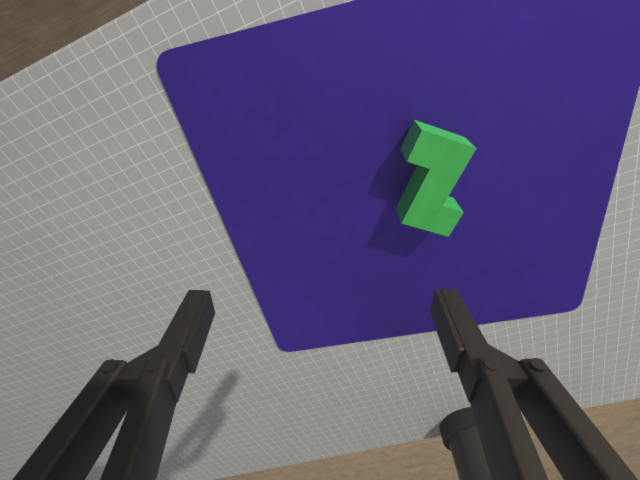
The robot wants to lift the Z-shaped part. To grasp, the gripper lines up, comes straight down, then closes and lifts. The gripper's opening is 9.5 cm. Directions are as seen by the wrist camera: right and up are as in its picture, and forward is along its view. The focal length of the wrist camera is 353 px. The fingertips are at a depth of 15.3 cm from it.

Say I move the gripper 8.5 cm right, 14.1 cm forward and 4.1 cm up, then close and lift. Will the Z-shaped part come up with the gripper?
No.

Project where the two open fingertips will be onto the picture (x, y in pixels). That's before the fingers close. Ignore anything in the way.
[366, 222] and [480, 221]

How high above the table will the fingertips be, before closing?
0.8 cm

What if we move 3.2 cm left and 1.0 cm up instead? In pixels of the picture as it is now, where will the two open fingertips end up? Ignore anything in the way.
[138, 278] and [357, 277]

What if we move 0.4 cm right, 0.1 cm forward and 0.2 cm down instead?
[223, 306] and [441, 305]
